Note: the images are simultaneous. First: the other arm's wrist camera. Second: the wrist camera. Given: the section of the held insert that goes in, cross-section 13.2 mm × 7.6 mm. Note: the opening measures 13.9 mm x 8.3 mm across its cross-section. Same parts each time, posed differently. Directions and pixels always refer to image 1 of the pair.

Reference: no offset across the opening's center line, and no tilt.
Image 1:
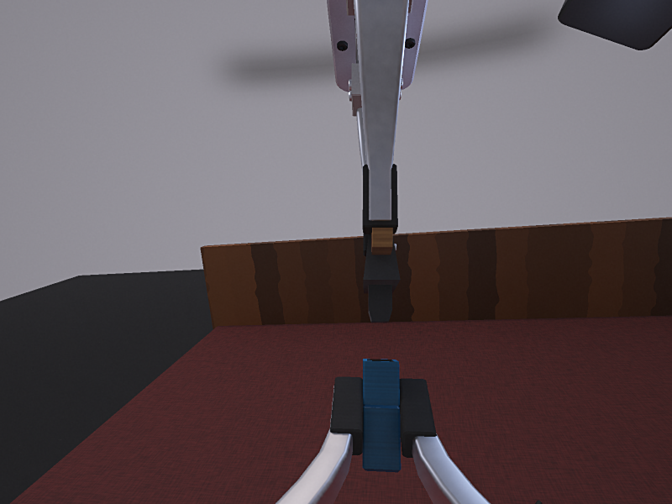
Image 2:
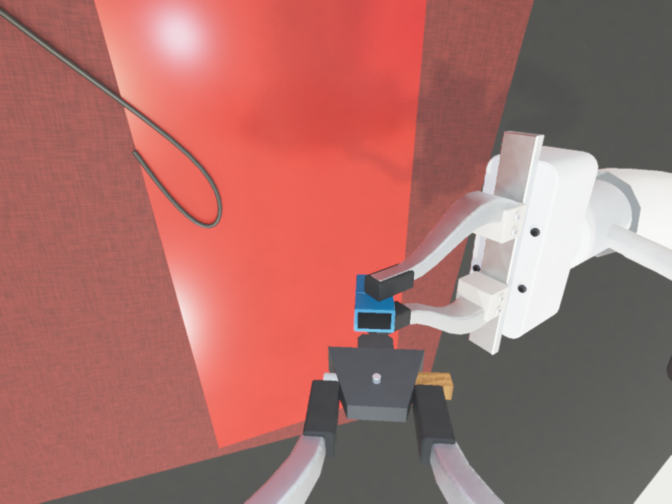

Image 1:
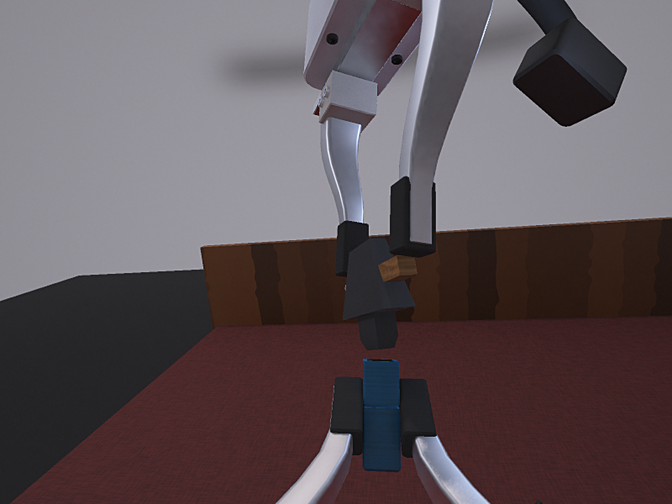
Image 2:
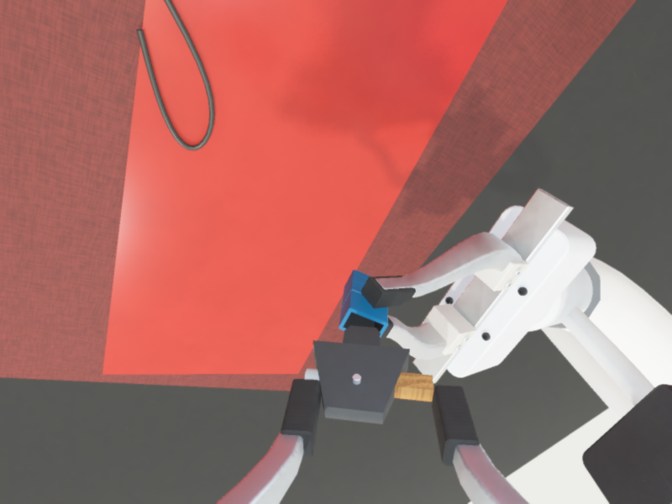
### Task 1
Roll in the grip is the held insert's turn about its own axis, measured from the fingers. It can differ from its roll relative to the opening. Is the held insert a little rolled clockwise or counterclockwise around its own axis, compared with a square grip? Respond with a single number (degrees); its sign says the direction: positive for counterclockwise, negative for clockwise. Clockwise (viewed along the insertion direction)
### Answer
0

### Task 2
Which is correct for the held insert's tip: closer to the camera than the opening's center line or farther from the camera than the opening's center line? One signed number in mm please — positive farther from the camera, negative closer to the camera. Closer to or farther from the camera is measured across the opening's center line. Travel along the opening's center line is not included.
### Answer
0.0

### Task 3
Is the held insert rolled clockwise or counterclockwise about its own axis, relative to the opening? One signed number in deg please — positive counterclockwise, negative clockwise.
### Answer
+24

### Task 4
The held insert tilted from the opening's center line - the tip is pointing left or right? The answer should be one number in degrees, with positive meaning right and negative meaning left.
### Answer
+8

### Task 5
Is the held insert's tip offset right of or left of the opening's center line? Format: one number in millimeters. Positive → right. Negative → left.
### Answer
+0.1
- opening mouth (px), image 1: [380, 360]
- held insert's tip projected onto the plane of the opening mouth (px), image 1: [380, 360]
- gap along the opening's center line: 3.5 mm

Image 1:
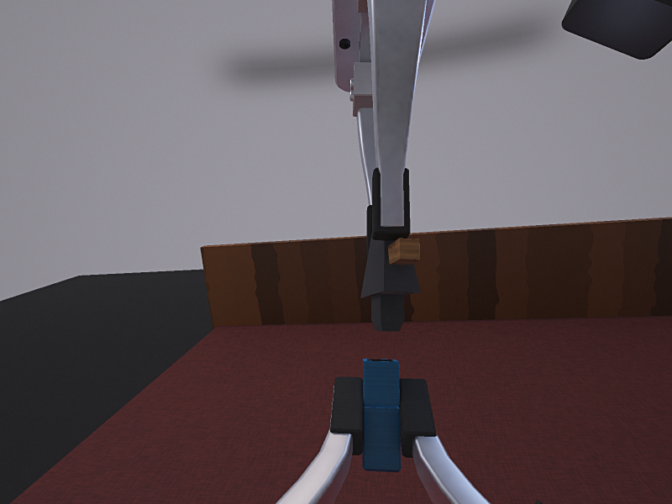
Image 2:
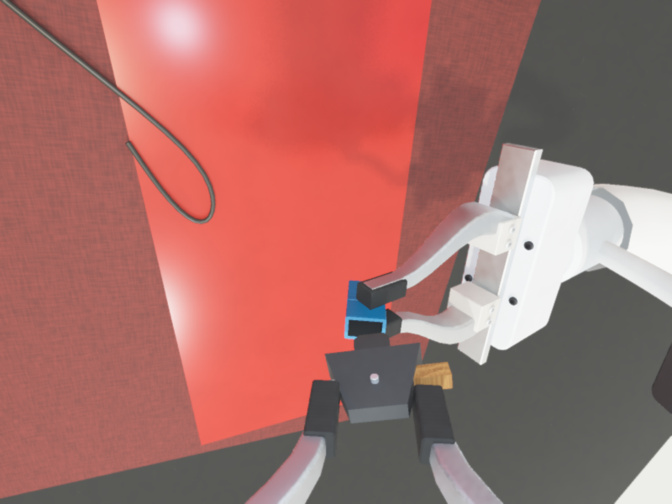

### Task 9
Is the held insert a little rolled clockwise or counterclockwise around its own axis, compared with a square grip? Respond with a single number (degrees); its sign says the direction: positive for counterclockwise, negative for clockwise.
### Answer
+9

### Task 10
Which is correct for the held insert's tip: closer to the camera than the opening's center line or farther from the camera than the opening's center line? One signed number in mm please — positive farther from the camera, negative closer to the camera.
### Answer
-2.4

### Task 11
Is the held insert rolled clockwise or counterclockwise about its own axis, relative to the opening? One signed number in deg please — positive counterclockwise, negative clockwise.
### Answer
+12

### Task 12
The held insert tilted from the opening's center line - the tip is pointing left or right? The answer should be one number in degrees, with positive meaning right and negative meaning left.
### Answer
0

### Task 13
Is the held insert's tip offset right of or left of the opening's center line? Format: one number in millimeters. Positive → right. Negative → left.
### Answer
+2.4

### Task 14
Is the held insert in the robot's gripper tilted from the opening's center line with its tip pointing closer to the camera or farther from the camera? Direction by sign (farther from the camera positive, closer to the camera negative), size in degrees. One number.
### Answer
+3
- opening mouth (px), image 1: [380, 360]
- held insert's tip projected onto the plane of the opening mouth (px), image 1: [387, 360]
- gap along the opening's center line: 9.3 mm

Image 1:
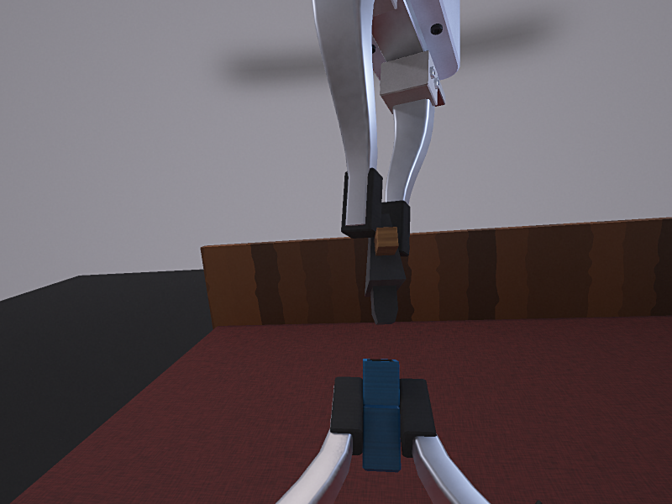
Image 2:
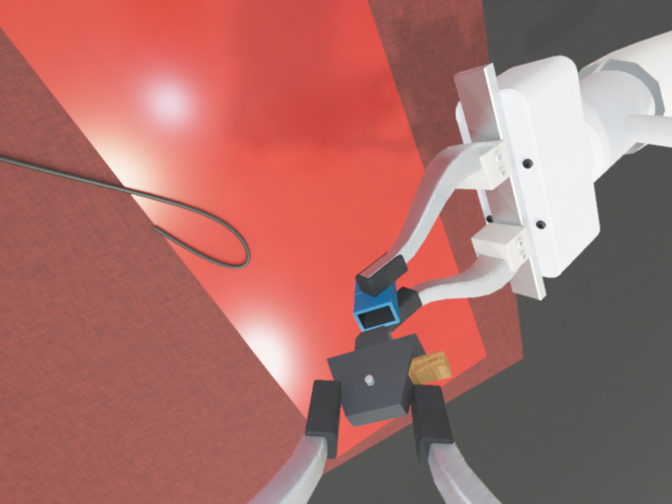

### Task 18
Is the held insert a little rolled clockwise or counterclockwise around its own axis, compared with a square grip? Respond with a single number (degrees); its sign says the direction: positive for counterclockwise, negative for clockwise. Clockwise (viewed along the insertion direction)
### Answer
+25

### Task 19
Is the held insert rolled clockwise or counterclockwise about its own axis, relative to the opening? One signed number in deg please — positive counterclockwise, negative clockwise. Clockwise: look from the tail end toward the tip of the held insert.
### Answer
+2

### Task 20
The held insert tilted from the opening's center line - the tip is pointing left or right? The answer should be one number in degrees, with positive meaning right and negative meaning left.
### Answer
+3

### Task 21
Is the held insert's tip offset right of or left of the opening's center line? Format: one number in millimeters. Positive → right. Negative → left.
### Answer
+1.8

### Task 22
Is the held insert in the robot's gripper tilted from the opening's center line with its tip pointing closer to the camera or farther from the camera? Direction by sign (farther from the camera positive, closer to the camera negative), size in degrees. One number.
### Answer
-2
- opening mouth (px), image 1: [380, 360]
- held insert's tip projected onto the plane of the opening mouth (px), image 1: [385, 360]
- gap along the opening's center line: 11.8 mm

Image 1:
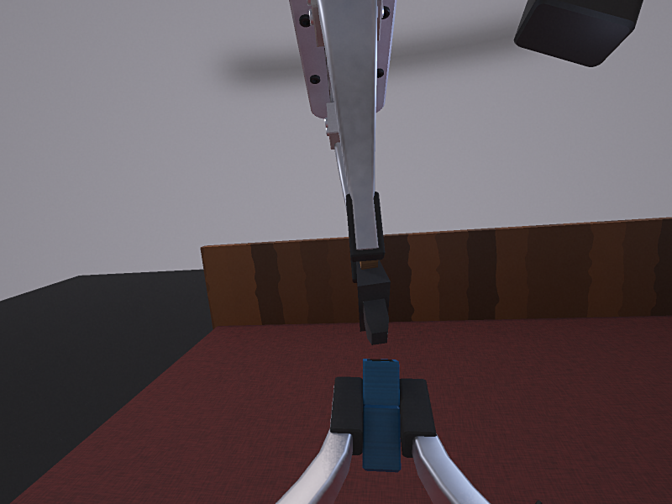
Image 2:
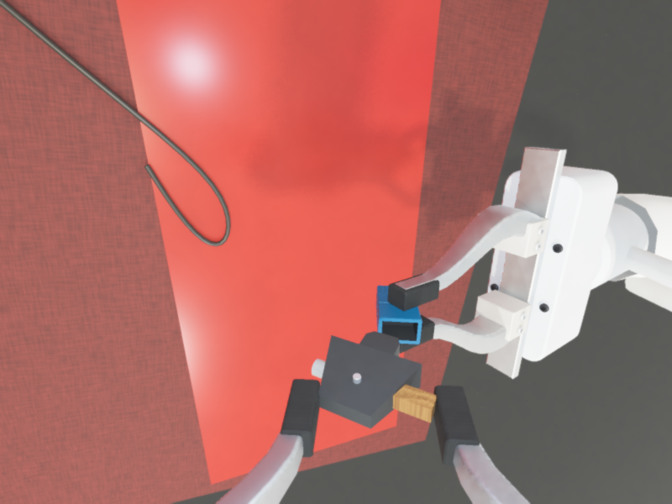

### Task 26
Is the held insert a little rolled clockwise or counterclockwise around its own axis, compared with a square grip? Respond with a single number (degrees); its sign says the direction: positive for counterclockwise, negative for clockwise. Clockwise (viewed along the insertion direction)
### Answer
+2

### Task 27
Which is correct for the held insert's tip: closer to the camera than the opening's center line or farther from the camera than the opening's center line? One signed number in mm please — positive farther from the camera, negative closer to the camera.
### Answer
+5.6

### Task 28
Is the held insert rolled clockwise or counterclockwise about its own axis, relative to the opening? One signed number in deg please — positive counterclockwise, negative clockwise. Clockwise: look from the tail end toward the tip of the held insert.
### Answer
+1

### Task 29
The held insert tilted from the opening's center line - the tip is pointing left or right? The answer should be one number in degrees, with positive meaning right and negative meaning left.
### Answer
+10

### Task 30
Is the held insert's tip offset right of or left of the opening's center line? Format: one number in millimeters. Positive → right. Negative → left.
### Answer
-0.1

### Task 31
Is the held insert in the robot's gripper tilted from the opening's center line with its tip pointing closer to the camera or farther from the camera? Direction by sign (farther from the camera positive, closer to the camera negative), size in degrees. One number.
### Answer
-24
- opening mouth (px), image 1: [380, 360]
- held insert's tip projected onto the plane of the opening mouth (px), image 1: [379, 359]
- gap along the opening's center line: 7.0 mm
